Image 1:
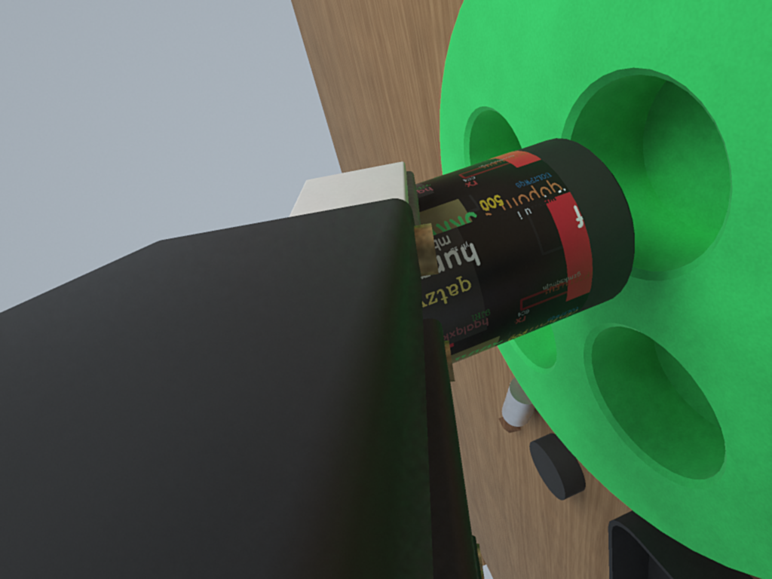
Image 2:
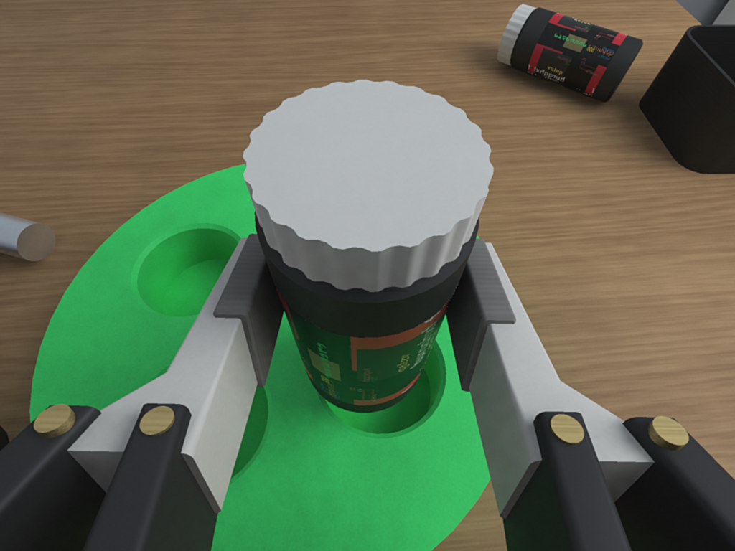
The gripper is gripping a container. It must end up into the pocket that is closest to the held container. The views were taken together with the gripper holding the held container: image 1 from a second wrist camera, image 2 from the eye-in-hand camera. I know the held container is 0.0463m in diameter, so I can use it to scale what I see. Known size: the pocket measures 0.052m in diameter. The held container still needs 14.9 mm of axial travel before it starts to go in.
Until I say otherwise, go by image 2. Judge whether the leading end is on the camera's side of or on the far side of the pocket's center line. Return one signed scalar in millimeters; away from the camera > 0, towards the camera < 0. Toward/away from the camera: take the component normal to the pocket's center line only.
0.3
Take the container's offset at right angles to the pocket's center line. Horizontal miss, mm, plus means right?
-6.9 mm
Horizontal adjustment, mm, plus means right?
6.9 mm
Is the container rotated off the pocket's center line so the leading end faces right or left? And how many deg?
0°
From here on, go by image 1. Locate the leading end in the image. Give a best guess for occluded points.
(573,221)
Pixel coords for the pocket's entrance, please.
(625,182)
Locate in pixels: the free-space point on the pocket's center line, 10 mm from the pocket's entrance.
(593,194)
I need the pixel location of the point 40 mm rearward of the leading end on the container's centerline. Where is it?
(440,271)
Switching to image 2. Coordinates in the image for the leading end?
(364,353)
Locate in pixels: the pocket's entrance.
(380,367)
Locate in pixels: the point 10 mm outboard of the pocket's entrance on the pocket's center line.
(381,359)
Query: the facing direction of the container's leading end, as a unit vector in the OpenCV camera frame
[-0.02, 0.53, 0.85]
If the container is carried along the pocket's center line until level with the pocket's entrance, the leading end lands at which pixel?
(363,366)
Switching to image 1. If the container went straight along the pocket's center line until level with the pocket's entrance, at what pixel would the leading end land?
(619,204)
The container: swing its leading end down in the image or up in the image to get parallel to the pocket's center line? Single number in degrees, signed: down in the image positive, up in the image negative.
0
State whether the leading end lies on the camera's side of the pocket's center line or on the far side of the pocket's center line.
far side
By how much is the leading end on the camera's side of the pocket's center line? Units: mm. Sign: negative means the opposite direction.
-4.7
